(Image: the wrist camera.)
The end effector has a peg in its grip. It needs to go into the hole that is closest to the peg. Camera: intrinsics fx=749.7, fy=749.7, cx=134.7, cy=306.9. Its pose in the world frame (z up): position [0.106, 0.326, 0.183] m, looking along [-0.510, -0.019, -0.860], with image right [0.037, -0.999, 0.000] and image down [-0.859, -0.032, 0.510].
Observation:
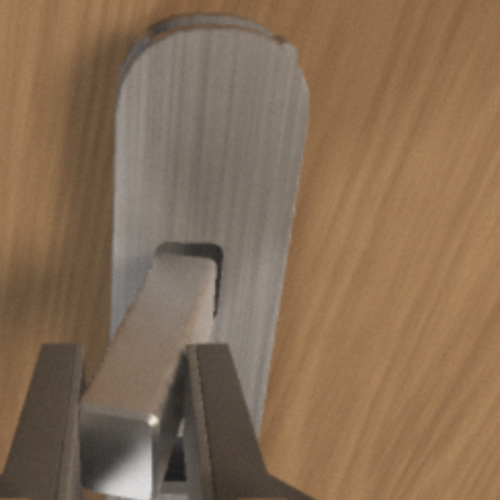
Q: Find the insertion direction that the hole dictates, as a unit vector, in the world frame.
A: [0.00, 0.00, -1.00]

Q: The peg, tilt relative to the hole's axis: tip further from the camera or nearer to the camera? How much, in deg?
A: further, 2 degrees

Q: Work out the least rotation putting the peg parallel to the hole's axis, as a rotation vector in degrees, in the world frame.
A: [15, 0, 0]

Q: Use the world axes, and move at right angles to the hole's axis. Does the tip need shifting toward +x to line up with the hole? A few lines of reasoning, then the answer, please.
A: Move to the right ≈ 0.7 mm, along [0.17, -0.98, 0.00]
Move further from the camera ≈ -1.1 mm, along [-0.98, -0.17, 0.00]
x: 0.7 × 0.17 + -1.1 × -0.98 = 1.2 mm
Answer: yes

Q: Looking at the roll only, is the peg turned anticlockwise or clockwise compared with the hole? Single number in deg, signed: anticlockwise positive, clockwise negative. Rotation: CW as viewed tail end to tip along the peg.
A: 2

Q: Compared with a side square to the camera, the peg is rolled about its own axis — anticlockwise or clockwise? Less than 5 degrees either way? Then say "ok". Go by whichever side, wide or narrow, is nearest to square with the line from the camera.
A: anticlockwise

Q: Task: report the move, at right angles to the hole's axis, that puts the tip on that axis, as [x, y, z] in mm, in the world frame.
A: [1.2, -0.5, 0.0]

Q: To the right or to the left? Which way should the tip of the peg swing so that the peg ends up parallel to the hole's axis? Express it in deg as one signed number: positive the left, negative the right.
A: 14

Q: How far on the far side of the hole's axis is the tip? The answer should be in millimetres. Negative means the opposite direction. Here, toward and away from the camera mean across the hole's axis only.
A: 1.1

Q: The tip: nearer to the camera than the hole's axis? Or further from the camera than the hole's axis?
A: further
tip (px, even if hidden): [184, 291]
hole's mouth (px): [186, 283]
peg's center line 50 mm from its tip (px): [124, 437]
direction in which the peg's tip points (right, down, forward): [0.25, -0.49, 0.83]
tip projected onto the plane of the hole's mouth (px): [184, 287]
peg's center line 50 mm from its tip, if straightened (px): [202, 444]
